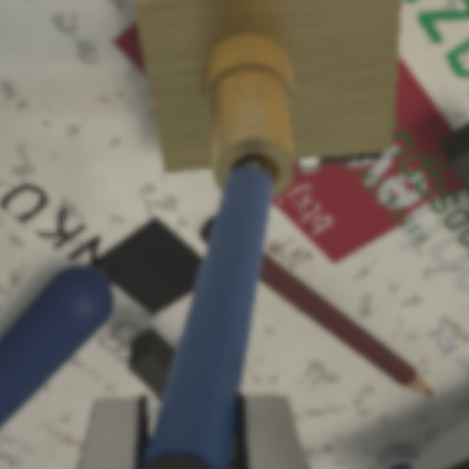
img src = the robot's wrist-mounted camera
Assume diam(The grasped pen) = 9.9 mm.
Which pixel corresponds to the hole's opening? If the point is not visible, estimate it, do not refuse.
(254, 173)
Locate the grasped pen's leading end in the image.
(255, 161)
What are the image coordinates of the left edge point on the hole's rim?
(229, 175)
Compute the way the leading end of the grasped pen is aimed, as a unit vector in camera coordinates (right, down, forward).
[0.11, -0.57, 0.81]
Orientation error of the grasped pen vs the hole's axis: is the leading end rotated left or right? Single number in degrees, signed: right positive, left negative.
5.6
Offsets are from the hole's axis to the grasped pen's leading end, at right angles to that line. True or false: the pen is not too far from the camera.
True
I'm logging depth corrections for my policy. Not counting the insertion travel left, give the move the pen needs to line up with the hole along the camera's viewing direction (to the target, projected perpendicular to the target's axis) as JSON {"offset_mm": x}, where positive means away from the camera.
{"offset_mm": 3}
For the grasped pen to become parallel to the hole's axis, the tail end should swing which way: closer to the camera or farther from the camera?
Farther
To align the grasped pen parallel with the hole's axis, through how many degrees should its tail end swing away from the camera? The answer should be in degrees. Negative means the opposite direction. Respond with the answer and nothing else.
20.9
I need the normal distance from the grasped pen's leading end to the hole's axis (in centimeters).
0.3
